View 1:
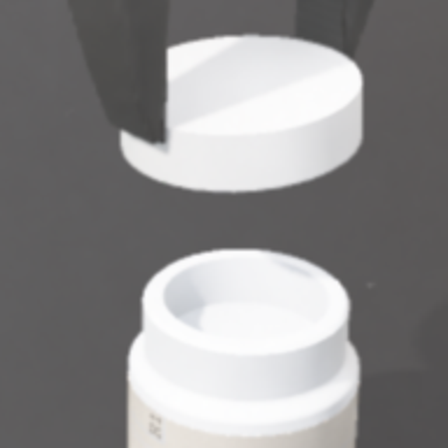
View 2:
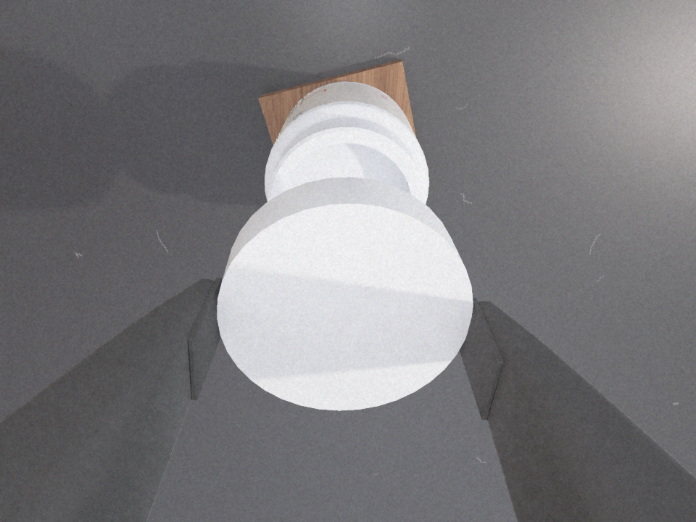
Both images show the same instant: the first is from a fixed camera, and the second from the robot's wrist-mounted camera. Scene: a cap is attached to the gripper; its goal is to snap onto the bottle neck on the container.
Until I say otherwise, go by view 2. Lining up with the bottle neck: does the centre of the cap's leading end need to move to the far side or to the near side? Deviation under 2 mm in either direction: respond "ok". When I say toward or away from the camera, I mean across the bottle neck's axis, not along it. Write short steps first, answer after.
View 2: leading end at (343, 284), bottle neck at (346, 207)
View 1: leading end at (241, 137), bottle neck at (246, 296)
Let g be the gap along the axis, d the offset away from view 2's camera, and s the offset to the right in view 2
s ≈ -0.7 mm
In view 2 it looks 19.4 mm out along the axis: 0.37 g + 0.93 d + 0.01 s = 19.4
In view 1 it looks 38.6 mm out along the axis: 0.87 g + 0.31 d - 0.39 s = 38.6
Solving: g = 42.7 mm, d = 3.9 mm
Answer: Near side
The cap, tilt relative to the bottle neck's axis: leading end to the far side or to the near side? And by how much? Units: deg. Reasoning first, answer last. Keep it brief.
Leading end at (343, 284)
10 mm back along its center line: (345, 308)
If it were straight, that would be at (343, 306)
The difference has a component of 1.9 px to the far side
At about 3.58 px/mm, that's 1.9 / 3.58 = 0.5 mm
Its rear end leans asin(0.5 / 10) = 3° that way, so its leading end points to the near side
Answer: 3° to the near side
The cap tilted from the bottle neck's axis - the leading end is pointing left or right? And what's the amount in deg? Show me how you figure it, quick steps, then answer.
Leading end at (343, 284)
10 mm back along its center line: (345, 308)
If it were straight, that would be at (343, 306)
The difference has a component of 2.2 px right
At about 4.25 px/mm, that's 2.2 / 4.25 = 0.5 mm
Its rear end leans asin(0.5 / 10) = 3° that way, so its leading end points left
Answer: 3° left
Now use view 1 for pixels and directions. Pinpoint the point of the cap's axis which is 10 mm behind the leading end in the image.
(239, 100)
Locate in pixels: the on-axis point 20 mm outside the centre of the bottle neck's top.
(248, 226)
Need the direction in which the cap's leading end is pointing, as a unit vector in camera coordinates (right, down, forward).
[0.07, 0.89, 0.45]
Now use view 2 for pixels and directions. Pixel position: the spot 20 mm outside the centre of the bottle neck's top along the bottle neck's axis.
(346, 233)
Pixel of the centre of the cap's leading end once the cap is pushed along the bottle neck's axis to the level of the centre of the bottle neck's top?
(344, 218)
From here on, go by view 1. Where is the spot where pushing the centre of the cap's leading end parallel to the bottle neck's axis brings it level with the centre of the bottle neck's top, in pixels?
(236, 290)
